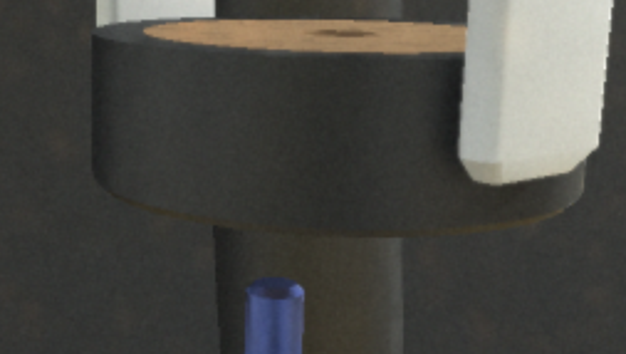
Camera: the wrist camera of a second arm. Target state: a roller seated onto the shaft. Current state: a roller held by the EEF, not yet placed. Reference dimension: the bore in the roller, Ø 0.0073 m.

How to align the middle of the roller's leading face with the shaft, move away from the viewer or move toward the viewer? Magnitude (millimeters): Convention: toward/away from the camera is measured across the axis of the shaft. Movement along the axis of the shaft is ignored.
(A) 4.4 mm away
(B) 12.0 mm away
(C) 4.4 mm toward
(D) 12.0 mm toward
A

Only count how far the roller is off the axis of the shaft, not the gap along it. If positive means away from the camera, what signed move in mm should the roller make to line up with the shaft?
+4.4 mm

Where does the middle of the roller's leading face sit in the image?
(332, 180)

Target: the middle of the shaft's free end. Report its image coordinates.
(275, 282)

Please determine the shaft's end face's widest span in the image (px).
42

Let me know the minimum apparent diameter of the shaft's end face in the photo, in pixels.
12

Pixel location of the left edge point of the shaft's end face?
(254, 281)

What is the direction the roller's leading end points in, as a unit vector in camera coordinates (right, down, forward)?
[-0.02, 0.97, 0.25]

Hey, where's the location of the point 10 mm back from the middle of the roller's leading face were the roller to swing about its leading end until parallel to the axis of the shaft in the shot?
(336, 75)

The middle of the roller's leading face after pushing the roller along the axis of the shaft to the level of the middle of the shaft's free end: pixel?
(327, 297)
